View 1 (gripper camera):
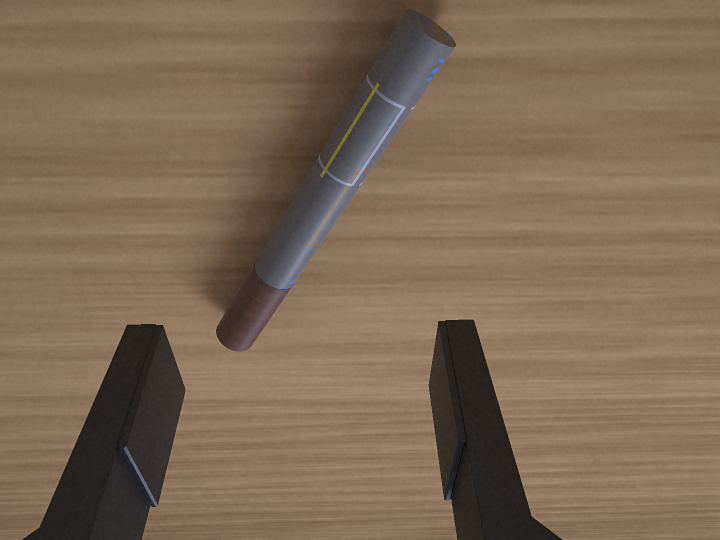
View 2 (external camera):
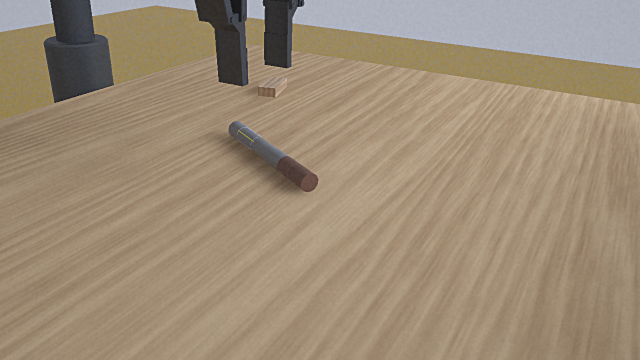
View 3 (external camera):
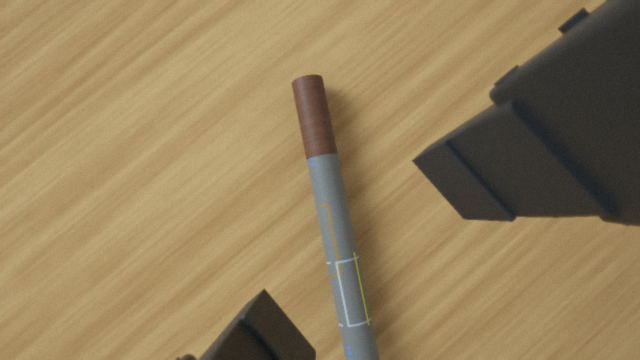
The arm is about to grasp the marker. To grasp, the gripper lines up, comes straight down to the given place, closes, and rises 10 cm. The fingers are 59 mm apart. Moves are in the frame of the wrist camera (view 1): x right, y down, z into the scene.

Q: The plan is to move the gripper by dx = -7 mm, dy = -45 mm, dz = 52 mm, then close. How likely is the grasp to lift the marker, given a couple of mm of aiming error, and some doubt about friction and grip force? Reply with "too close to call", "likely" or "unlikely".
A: too close to call
